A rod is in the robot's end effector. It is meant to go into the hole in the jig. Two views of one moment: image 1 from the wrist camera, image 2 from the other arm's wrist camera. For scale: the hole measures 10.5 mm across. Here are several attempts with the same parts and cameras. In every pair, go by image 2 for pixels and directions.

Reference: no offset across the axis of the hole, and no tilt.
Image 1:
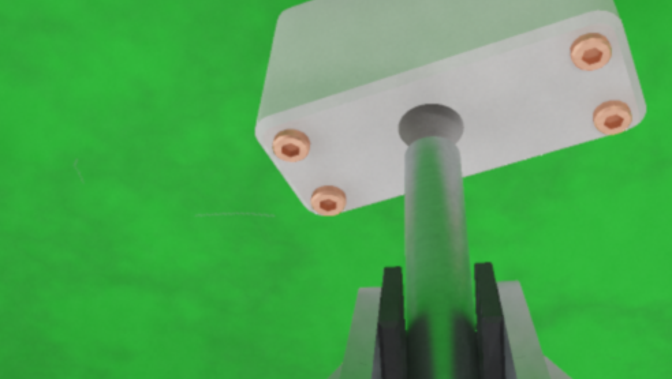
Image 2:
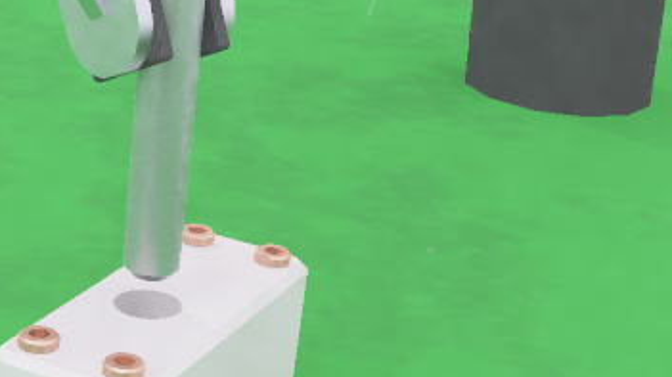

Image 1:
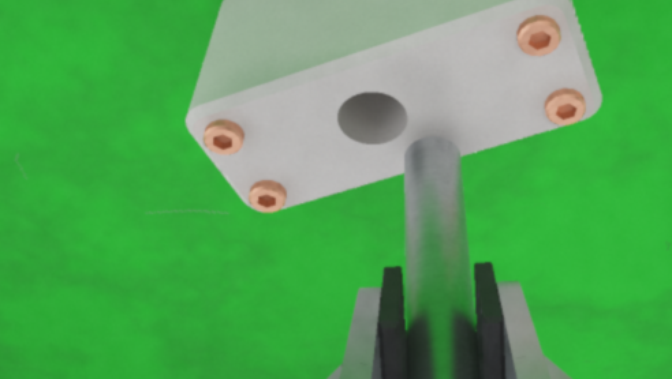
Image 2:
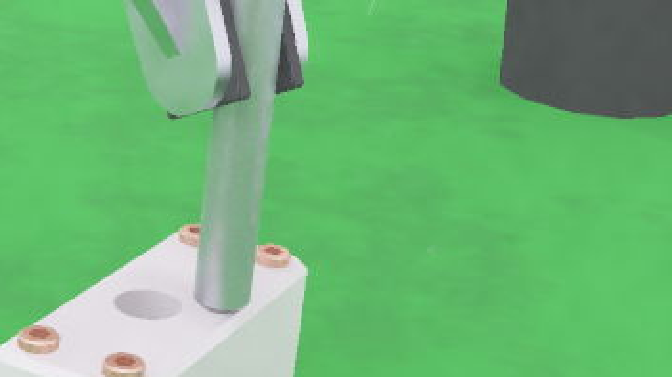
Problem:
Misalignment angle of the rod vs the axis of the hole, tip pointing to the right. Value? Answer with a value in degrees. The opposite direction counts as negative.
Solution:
0.0

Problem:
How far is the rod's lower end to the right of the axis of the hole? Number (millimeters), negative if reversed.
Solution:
11

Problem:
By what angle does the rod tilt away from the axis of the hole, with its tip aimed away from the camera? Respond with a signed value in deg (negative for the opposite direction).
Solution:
0.0
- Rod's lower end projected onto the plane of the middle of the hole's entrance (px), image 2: (220, 307)
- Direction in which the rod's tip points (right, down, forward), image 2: [-0.06, 0.89, 0.45]

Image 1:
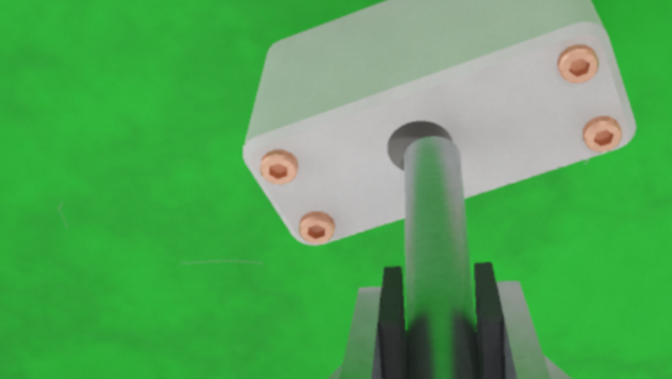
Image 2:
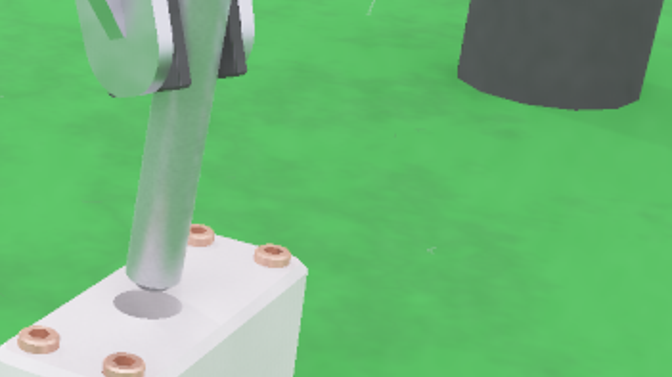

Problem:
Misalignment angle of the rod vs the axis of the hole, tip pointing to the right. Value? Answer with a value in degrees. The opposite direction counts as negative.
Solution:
-3.9

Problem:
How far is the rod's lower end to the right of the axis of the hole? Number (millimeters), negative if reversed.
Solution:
0

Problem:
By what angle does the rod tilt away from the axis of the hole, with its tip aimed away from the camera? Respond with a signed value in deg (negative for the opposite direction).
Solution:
5.4
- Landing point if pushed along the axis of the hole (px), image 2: (150, 298)
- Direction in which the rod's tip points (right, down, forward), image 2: [-0.12, 0.84, 0.53]

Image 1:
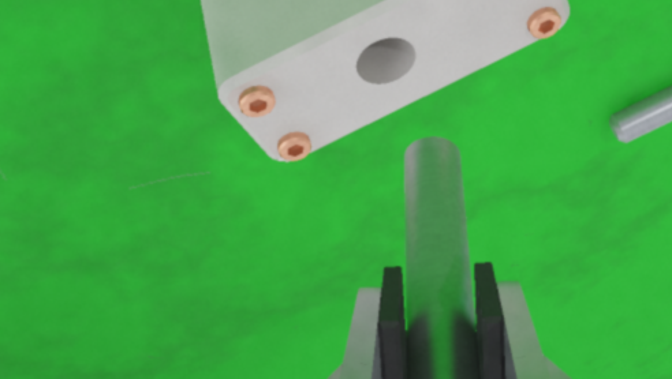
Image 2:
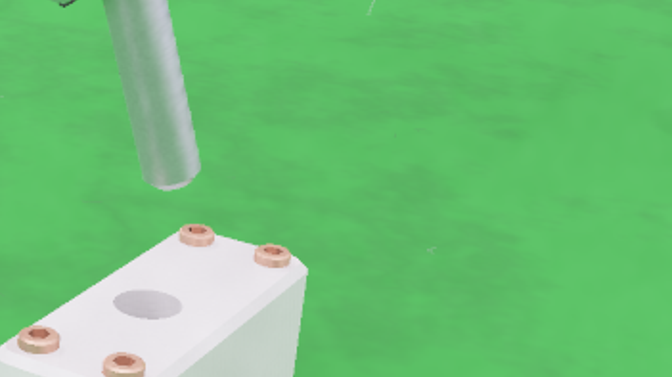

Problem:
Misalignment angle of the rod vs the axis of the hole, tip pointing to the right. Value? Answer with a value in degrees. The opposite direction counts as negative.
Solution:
15.7

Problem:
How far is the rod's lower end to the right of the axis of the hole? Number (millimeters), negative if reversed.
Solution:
2

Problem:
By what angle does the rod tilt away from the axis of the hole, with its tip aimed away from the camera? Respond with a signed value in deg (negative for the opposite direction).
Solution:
6.5
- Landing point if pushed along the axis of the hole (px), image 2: (162, 304)
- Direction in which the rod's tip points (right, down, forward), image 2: [0.22, 0.83, 0.51]

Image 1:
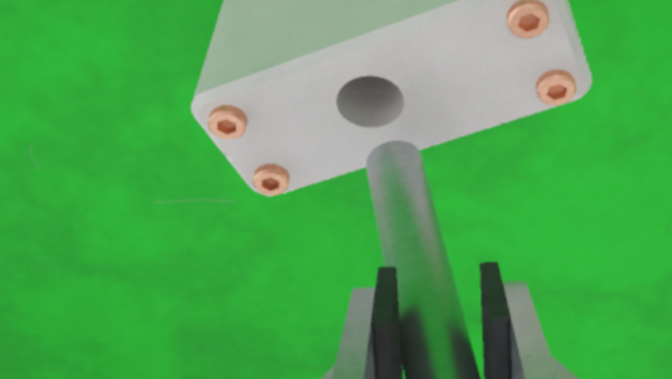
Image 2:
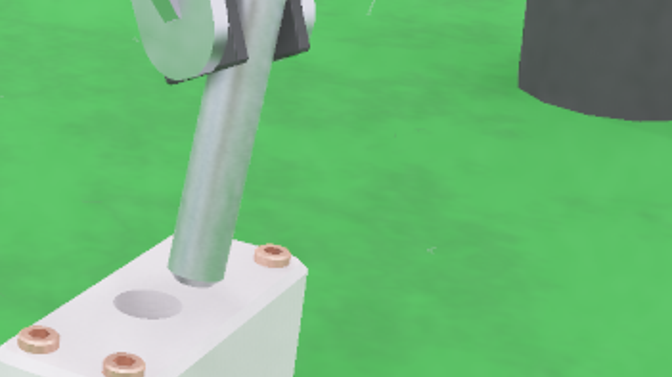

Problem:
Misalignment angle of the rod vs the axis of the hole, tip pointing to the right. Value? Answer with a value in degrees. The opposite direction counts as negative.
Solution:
-6.2

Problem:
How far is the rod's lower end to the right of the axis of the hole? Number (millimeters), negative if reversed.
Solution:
6

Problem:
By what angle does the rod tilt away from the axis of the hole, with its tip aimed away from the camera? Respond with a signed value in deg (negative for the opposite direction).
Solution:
-6.5
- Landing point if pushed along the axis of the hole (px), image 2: (190, 314)
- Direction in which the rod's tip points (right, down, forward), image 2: [-0.18, 0.92, 0.35]

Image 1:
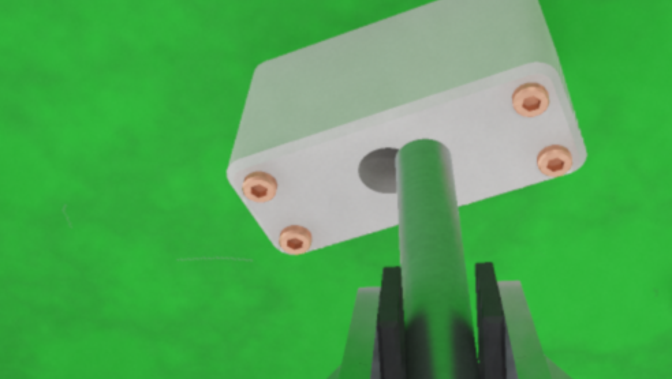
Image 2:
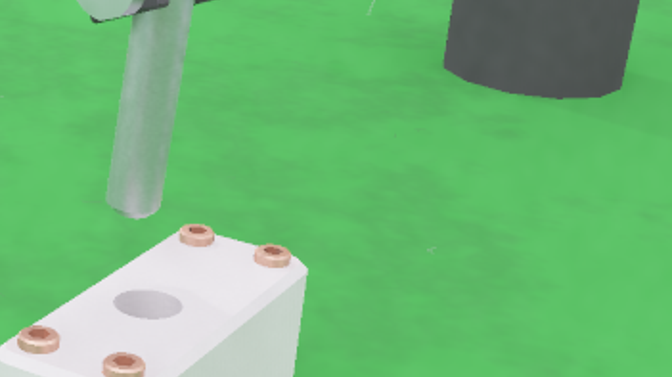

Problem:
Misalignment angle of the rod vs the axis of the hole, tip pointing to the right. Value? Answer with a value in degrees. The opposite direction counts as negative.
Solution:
-4.1

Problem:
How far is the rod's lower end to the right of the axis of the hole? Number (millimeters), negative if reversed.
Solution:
-4

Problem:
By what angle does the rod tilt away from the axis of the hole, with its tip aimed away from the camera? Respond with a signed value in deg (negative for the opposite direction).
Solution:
1.2
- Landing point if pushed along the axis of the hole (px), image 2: (127, 268)
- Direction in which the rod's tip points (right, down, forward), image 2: [-0.13, 0.88, 0.47]
